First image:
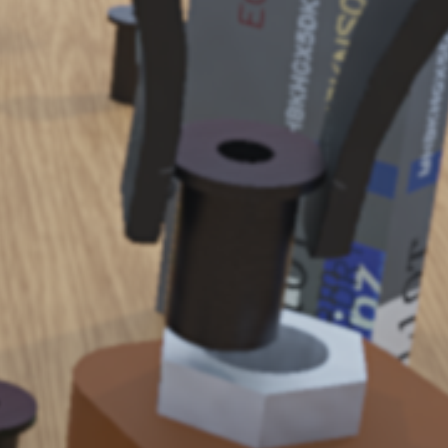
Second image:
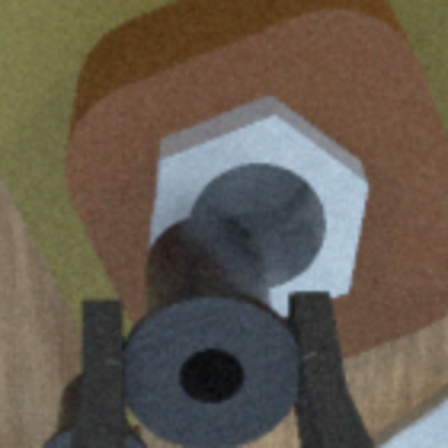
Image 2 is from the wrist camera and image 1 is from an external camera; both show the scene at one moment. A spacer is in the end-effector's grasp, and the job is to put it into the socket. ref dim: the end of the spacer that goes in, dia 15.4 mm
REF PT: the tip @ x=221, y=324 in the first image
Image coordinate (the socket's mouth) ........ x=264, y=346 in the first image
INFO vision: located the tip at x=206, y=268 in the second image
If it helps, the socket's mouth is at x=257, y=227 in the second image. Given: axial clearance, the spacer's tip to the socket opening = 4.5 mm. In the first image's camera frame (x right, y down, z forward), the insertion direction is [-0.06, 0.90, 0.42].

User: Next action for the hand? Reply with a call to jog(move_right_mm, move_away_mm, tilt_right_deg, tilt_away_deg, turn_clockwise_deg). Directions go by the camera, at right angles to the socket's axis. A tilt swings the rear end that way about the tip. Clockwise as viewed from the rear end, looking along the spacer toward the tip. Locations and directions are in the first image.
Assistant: jog(5.9, 4.8, -1, 5, 0)
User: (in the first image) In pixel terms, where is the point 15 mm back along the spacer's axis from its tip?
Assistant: x=235, y=221
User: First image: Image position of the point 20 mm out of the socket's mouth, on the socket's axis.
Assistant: x=282, y=206
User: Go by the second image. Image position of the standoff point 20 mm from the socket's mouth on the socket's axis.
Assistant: x=267, y=294
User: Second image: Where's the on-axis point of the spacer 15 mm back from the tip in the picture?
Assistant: x=209, y=331
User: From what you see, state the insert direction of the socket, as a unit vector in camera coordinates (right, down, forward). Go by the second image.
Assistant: [-0.07, -0.47, 0.88]
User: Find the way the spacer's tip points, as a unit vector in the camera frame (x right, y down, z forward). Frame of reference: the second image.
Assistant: [-0.07, -0.54, 0.84]
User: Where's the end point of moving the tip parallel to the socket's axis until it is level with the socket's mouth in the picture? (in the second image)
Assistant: x=205, y=254
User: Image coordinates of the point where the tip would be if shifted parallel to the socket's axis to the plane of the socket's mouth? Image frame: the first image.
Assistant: x=217, y=354
